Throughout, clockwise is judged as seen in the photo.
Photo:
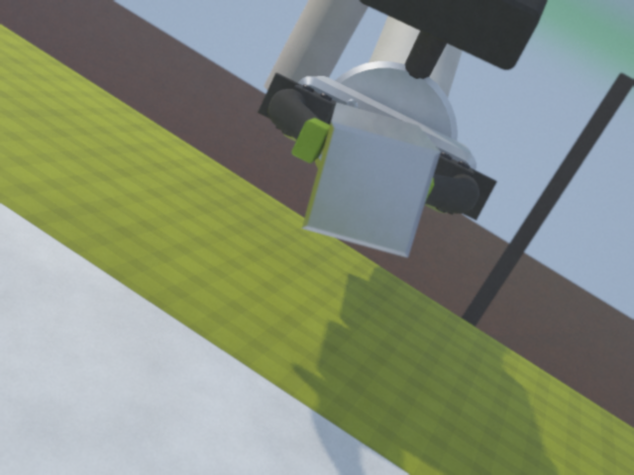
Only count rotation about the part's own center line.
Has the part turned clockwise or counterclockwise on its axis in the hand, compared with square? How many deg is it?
10° counterclockwise

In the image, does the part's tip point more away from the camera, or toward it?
toward

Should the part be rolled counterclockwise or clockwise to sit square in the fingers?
clockwise
